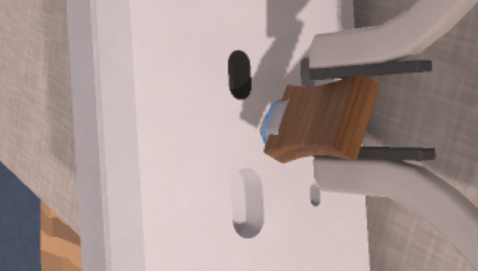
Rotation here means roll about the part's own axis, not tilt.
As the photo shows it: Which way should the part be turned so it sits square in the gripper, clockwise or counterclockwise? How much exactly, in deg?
30° counterclockwise
